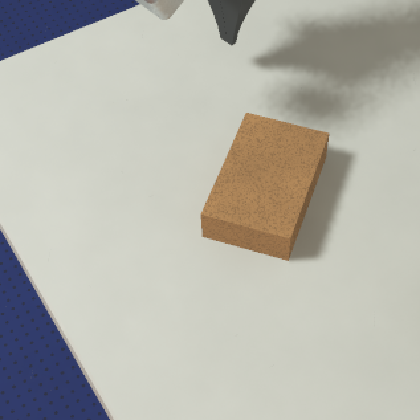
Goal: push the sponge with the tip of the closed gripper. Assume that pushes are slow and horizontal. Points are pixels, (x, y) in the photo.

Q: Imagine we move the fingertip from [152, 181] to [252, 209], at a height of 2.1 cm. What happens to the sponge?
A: It slides, and turns counterclockwise by about 30° (seen from above).
